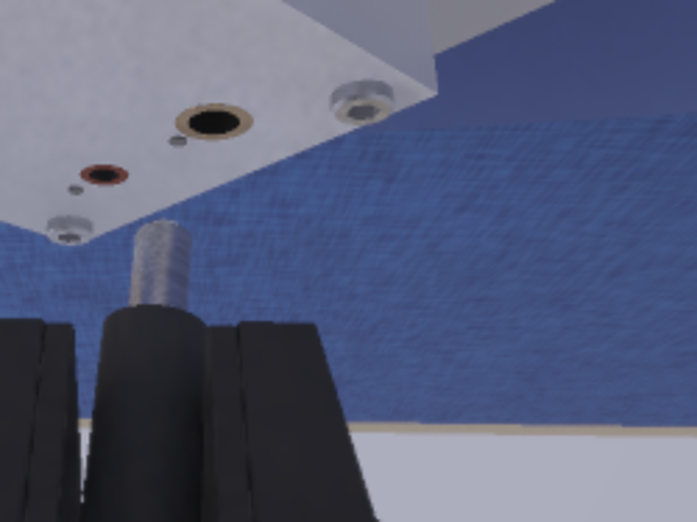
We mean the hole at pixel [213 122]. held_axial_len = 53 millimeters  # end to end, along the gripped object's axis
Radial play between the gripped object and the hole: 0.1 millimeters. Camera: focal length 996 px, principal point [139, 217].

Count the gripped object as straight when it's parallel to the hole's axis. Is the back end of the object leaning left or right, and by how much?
Left, 3°

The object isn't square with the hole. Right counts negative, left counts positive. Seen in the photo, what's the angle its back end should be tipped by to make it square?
-3°

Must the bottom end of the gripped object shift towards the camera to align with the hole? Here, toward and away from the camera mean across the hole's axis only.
no

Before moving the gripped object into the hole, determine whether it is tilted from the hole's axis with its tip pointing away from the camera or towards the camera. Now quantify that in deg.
13 degrees away
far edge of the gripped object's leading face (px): [164, 241]
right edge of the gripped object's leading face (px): [184, 231]
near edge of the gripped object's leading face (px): [164, 219]
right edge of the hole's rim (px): [240, 122]
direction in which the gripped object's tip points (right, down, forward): [0.08, -0.82, 0.57]
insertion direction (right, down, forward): [0.01, -0.93, 0.38]
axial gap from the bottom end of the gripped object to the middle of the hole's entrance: 15.5 mm
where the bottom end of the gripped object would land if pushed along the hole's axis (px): [165, 90]
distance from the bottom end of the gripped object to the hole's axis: 8.8 mm
